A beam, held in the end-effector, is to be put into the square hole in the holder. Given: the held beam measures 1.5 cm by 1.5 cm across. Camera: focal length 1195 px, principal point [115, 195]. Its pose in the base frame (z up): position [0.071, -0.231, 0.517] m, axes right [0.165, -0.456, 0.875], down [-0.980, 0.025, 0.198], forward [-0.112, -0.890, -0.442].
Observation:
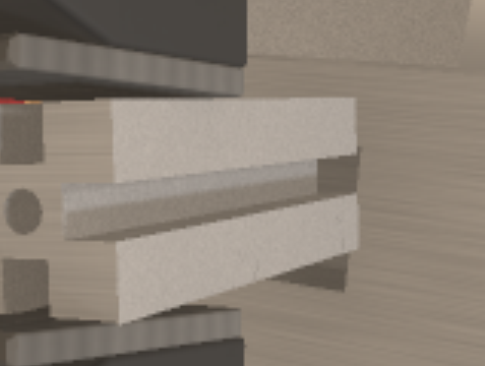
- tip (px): [286, 174]
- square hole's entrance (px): [284, 210]
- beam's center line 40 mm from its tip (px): [74, 204]
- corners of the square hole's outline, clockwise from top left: [227, 132], [361, 146], [344, 292], [213, 269]
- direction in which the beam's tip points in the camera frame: [0.52, -0.07, 0.85]
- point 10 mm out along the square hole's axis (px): [246, 212]
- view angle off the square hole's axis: 22.8 degrees

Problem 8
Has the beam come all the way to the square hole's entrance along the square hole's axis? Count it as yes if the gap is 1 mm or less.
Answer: no
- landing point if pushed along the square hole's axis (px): [317, 174]

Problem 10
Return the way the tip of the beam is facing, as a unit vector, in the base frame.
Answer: [0.06, -1.00, 0.06]

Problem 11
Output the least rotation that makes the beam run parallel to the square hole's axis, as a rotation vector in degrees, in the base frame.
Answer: [0, 0, -3]

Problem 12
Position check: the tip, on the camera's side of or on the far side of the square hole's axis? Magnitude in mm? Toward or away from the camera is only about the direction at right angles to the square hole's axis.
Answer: camera's side, 3.9 mm

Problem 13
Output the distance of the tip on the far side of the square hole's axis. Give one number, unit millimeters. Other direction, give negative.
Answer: -3.9

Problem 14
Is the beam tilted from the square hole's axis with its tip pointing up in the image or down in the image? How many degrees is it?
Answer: up, 3.4 degrees

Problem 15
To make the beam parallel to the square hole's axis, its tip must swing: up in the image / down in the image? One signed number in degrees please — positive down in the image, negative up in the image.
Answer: 3.4

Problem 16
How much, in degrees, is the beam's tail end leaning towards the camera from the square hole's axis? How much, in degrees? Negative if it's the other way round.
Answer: -0.4

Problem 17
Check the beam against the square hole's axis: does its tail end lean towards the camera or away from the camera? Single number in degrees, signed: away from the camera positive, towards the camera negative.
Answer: 0.4

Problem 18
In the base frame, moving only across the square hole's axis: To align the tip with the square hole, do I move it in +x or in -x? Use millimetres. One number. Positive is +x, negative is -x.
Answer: -4.6

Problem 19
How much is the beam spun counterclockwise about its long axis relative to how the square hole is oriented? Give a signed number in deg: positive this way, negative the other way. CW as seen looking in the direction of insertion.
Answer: 6.9

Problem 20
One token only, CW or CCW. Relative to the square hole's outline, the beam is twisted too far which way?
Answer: CCW

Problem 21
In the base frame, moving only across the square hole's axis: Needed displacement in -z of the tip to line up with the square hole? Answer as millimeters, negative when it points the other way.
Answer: 2.9

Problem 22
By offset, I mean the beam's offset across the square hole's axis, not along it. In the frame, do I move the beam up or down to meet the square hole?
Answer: down

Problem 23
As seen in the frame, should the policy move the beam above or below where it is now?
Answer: Below
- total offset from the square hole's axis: 5.4 mm
